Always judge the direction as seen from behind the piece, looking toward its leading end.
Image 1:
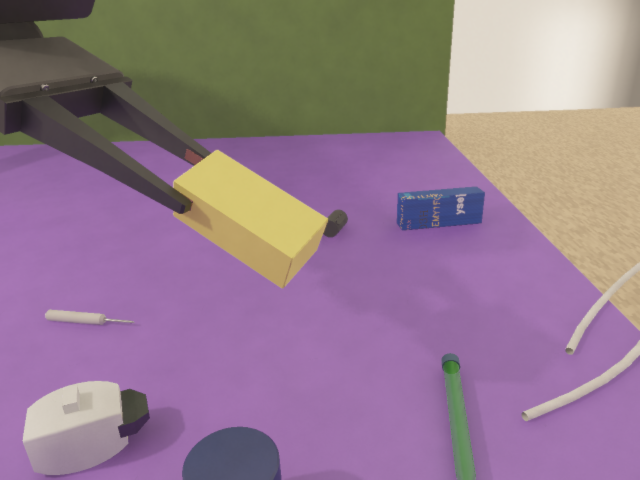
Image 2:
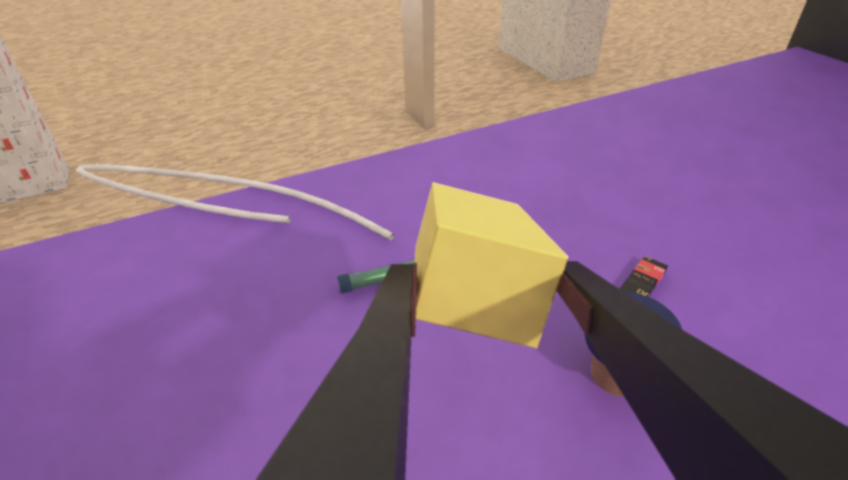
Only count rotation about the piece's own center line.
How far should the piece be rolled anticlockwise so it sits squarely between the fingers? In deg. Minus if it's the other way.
16

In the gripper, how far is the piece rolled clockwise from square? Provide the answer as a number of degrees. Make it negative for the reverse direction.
16
